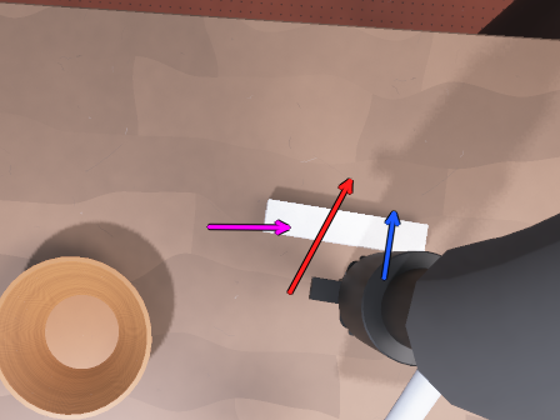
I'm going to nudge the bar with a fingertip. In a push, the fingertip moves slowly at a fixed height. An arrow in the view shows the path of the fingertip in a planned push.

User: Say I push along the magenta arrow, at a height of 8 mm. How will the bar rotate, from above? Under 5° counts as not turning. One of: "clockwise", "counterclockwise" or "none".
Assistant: none
